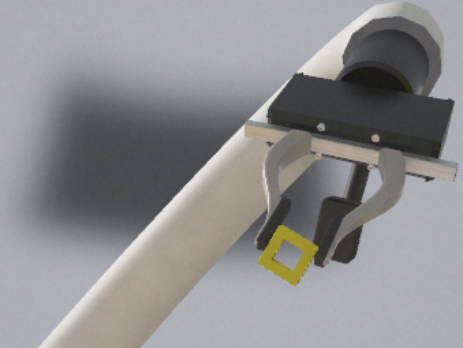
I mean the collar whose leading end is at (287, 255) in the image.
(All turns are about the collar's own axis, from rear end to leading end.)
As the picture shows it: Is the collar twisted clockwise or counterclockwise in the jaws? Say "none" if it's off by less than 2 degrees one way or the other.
clockwise
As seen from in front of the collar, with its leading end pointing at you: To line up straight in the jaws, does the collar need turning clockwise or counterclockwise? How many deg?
counterclockwise, 17 degrees
